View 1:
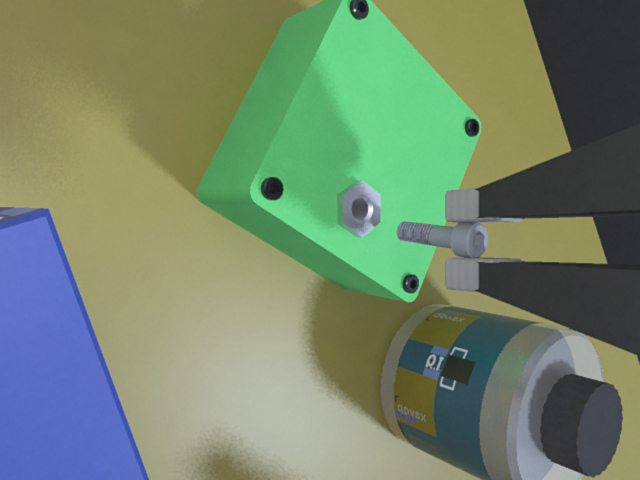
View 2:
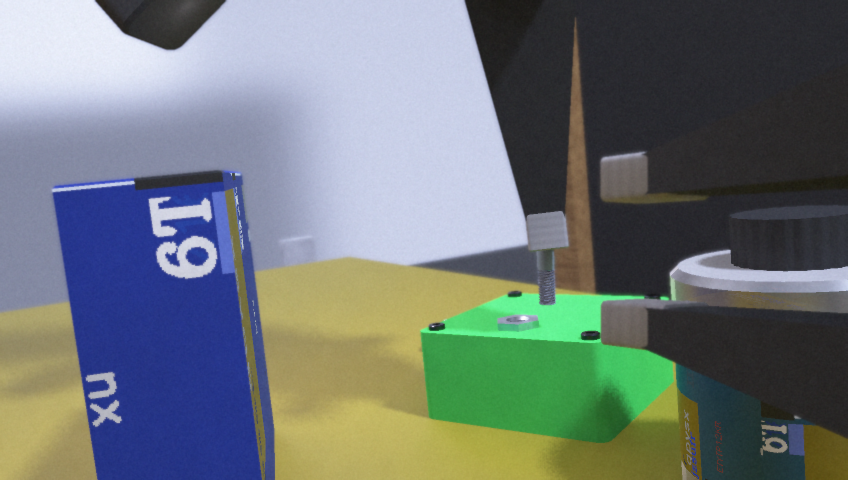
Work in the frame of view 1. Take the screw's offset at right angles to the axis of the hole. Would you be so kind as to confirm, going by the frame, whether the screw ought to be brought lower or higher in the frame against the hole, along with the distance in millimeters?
Higher, 6.0 mm

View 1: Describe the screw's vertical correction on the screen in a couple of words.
Move it up

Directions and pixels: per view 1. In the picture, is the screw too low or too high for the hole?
It's too low in the picture.

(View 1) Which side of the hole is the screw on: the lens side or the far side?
the far side

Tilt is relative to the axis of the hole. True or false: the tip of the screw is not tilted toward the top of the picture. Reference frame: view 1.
False

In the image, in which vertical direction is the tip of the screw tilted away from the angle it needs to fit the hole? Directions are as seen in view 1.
Up

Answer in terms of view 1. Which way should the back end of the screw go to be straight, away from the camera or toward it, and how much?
Toward the camera, 2.0 degrees.

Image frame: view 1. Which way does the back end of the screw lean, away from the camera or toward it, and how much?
Away from the camera, 2.0 degrees.
